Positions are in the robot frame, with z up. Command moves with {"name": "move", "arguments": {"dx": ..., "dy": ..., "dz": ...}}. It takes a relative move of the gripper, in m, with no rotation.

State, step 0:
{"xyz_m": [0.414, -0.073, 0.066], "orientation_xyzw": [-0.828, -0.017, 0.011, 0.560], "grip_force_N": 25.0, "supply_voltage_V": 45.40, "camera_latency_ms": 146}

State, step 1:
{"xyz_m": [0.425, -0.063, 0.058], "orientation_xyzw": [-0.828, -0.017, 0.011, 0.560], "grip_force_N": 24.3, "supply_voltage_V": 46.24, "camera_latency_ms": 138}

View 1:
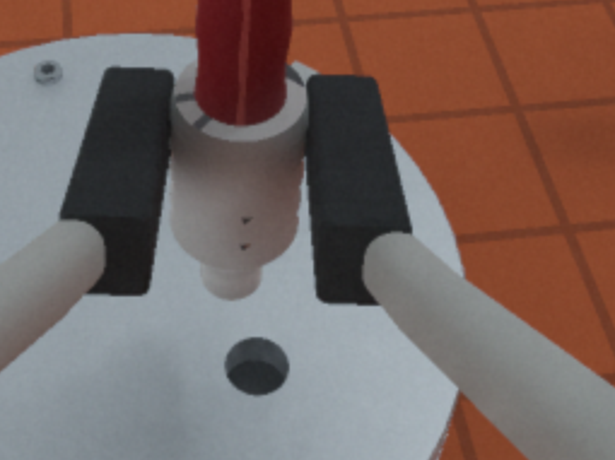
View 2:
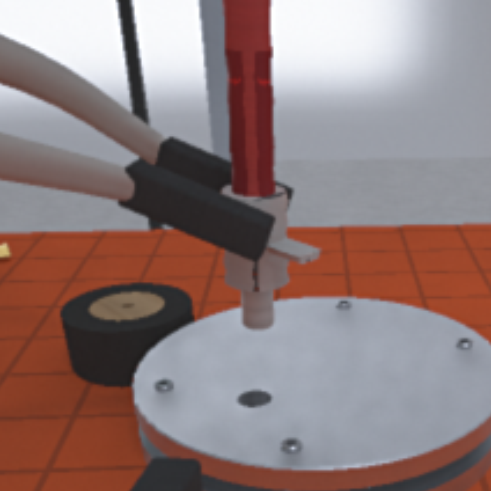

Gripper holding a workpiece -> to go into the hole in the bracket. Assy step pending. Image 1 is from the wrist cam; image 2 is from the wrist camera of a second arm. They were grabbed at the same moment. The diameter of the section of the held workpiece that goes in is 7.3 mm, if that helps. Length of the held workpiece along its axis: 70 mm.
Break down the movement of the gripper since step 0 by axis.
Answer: [0.011, 0.010, -0.008]
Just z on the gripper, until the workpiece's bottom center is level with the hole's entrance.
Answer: {"name": "move", "arguments": {"dx": 0.000, "dy": 0.000, "dz": -0.018}}
